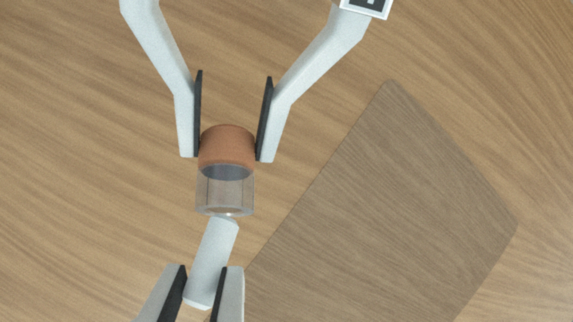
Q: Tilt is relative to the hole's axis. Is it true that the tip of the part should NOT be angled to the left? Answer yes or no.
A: no
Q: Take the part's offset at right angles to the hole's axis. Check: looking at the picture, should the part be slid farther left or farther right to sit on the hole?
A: Farther left
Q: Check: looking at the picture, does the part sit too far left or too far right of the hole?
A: Too far right
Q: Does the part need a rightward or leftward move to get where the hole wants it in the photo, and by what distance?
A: Leftward, 0.9 mm
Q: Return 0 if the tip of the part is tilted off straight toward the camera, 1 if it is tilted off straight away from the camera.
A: 1
